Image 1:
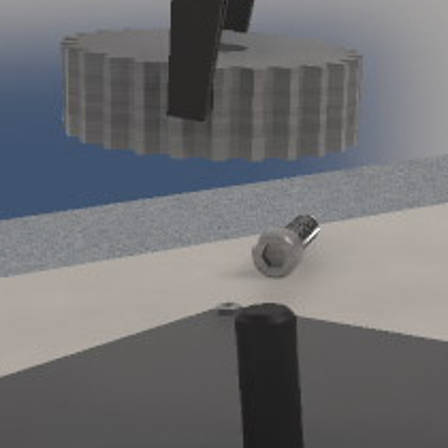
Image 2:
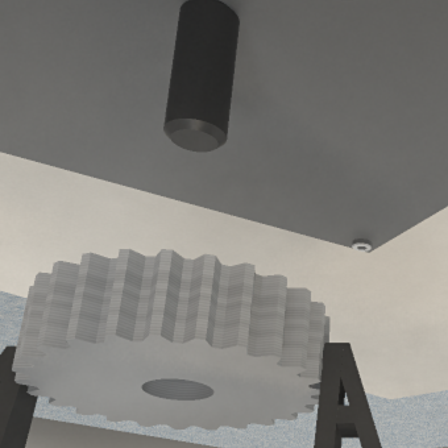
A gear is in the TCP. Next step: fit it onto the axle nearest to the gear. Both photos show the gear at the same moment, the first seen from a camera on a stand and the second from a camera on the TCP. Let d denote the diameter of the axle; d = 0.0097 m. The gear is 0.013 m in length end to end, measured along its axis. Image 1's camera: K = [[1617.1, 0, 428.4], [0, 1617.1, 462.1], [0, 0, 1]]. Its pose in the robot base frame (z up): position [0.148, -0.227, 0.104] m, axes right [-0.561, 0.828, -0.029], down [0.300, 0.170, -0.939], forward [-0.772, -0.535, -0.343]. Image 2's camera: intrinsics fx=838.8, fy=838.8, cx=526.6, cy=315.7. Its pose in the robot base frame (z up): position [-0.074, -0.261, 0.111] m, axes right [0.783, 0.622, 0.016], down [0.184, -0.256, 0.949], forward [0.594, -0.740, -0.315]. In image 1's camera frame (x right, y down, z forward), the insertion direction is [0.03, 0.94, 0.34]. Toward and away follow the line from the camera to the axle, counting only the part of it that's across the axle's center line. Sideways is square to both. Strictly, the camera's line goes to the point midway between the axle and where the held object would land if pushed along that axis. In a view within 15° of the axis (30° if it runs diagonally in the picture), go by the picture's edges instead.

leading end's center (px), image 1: (212, 132)
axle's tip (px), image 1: (264, 308)
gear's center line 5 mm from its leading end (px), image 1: (212, 98)
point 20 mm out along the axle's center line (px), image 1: (256, 181)
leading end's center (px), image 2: (188, 314)
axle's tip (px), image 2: (194, 141)
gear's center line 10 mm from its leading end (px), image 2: (180, 373)
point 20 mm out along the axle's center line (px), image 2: (180, 255)
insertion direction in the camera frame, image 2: [-0.02, -0.95, 0.32]
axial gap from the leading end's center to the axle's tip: 28 mm
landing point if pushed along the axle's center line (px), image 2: (206, 159)
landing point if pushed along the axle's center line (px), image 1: (225, 310)
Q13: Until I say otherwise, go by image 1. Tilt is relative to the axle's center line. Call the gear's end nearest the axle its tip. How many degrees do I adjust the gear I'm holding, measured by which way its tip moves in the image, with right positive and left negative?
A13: 5°
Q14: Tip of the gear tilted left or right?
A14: Left
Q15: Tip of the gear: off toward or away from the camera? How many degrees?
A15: Away, 2°
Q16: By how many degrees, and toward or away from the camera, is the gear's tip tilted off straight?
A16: 2 degrees, away from the camera.
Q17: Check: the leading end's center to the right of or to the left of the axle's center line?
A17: left
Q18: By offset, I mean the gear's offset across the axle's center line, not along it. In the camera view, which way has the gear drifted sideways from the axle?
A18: To the left
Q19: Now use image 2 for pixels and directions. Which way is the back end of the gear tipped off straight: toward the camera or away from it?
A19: The back end is tipped toward the camera.
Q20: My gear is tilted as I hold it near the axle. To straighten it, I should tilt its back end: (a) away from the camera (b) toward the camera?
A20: a
